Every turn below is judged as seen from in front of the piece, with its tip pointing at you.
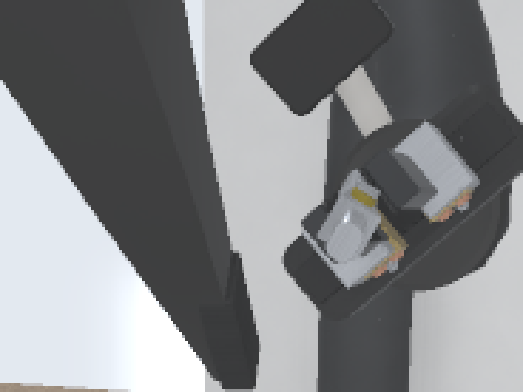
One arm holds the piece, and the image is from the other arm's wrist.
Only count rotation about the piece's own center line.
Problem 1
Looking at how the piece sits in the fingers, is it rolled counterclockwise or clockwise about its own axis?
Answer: counterclockwise
